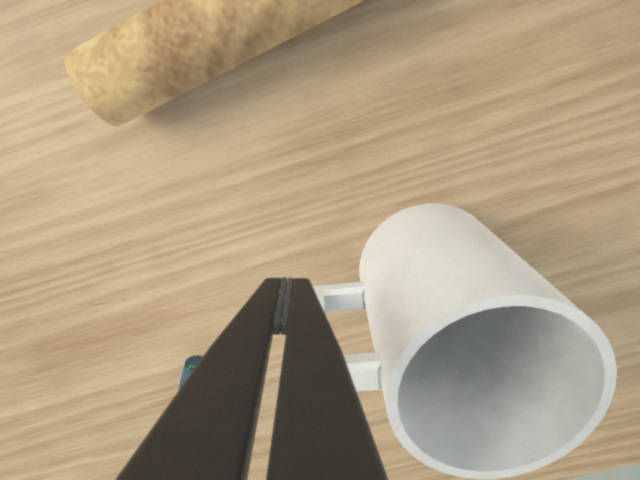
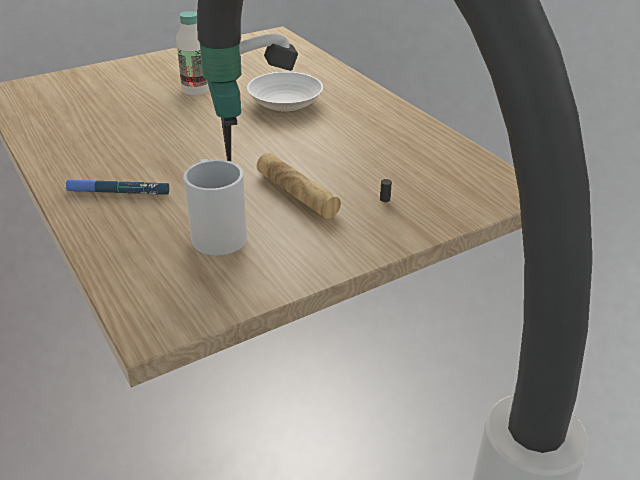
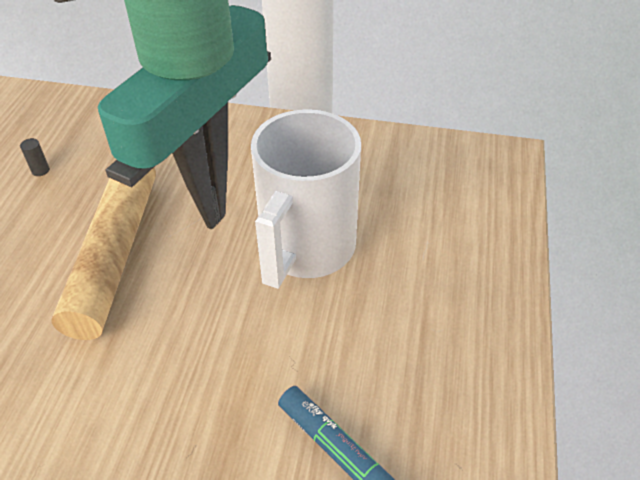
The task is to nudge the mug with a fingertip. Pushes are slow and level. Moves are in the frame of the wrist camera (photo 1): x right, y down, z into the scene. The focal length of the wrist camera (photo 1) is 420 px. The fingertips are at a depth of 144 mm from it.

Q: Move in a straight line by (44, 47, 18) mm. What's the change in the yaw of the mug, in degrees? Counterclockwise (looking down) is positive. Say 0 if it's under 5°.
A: 37

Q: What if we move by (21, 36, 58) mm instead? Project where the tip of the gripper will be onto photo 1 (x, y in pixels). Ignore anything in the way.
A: (340, 345)

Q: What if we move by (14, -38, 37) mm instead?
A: (327, 184)

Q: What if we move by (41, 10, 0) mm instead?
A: (408, 310)

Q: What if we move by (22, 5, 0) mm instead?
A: (352, 295)

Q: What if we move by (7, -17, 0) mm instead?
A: (309, 232)

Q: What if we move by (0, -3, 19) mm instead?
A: (291, 269)

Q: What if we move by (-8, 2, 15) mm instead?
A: (269, 283)
